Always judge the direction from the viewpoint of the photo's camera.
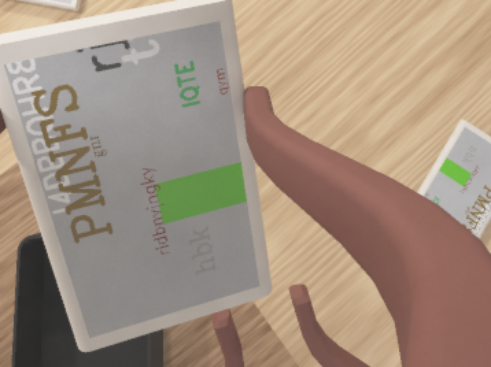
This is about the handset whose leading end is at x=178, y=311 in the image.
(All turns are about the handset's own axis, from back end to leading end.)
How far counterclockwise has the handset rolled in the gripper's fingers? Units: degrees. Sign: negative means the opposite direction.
13
